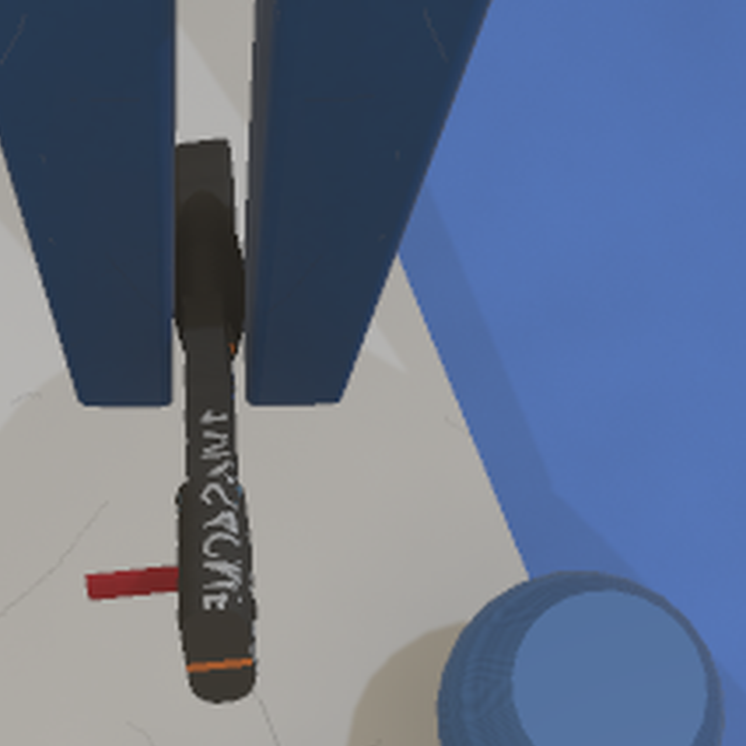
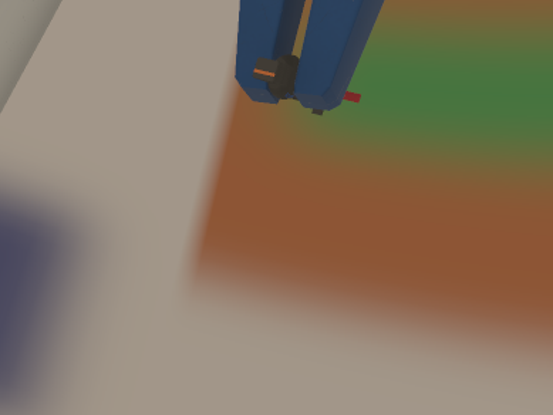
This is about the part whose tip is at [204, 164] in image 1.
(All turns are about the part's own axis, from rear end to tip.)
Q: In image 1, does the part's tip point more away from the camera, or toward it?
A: away

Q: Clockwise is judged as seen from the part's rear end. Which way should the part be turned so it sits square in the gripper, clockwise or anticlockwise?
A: clockwise
